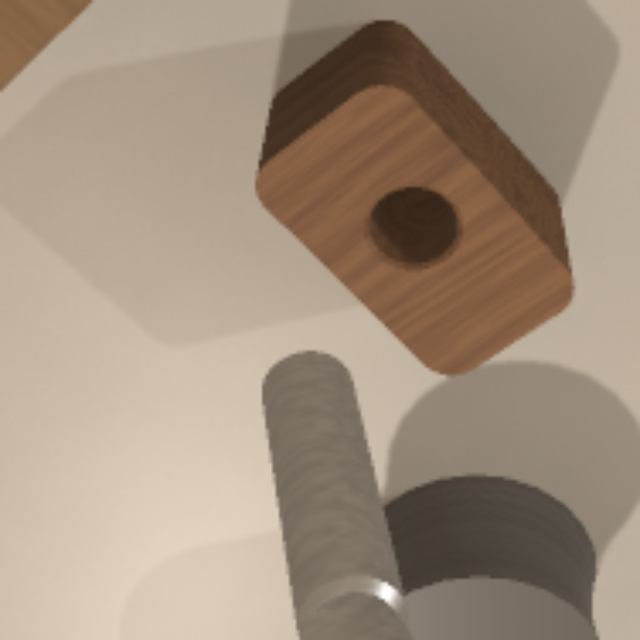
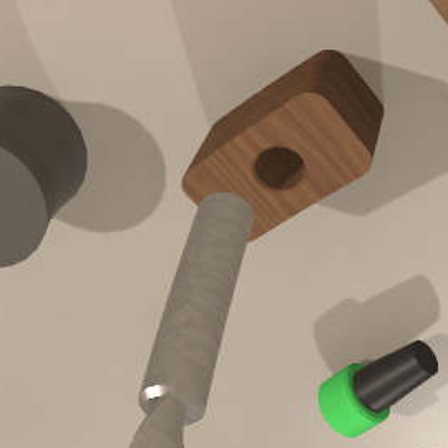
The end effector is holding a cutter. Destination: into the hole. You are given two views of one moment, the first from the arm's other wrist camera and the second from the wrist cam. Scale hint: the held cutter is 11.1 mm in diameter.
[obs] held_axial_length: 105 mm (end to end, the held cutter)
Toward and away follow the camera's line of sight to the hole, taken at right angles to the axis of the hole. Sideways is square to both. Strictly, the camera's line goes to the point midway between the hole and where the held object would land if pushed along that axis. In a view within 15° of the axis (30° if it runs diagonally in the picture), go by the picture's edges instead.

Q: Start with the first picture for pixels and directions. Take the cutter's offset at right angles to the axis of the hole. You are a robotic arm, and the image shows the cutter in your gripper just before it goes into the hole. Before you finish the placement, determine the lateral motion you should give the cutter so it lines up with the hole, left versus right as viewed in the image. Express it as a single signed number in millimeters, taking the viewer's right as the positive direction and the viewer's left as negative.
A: +13 mm

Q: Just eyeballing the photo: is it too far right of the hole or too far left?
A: It's too far left.

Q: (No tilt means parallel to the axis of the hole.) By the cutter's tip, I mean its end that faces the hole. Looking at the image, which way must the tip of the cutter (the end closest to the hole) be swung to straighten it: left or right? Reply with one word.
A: right

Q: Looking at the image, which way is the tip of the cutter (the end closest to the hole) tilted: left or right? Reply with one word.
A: left

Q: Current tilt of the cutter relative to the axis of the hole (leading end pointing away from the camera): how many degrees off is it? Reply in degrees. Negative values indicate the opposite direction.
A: 2

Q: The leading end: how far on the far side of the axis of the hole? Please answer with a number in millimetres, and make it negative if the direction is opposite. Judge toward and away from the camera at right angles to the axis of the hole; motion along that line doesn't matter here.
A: 3

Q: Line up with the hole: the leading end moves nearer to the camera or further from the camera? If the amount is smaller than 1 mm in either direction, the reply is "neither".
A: nearer
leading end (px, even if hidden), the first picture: [306, 386]
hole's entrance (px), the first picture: [413, 228]
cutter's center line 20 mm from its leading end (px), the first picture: [324, 476]
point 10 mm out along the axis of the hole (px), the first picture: [413, 260]
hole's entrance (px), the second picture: [279, 170]
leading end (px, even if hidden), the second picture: [227, 209]
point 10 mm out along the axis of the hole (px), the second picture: [270, 191]
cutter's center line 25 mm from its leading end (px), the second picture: [198, 305]
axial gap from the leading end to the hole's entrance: 38 mm
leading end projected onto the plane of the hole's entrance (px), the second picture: [268, 122]
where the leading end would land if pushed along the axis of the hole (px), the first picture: [320, 246]
